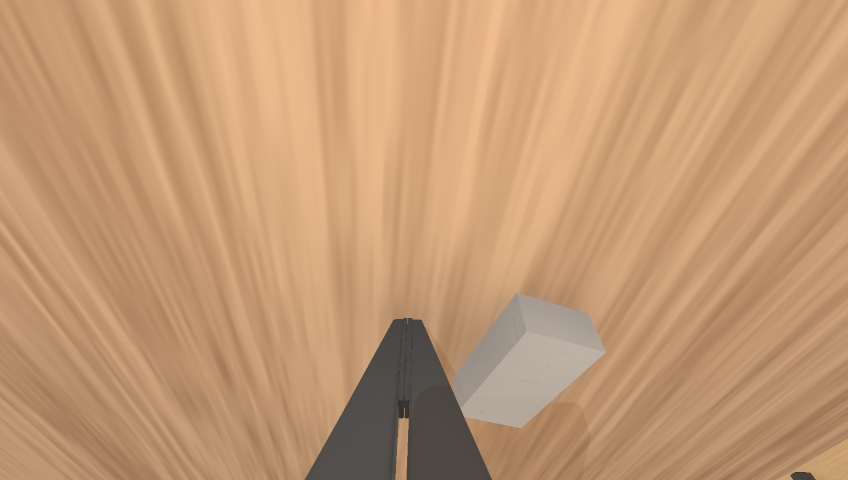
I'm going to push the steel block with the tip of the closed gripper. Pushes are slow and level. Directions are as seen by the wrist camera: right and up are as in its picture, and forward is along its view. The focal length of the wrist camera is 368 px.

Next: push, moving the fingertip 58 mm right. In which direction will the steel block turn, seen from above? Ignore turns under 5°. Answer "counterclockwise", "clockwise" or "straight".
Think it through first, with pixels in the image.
The push goes from (407, 327) to (569, 328).
In the image, it goes mostly right.
The center of mass is at (518, 366). Projected to the push's height, it's at (517, 358).
The push's line passes above the center of mass.
Pushing right, above the center of mass, turns it clockwise.
Answer: clockwise

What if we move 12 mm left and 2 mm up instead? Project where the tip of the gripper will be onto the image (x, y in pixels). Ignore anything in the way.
(374, 323)

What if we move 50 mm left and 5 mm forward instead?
(272, 324)

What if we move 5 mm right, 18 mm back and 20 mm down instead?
(422, 408)

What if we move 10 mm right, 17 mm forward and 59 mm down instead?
(435, 464)
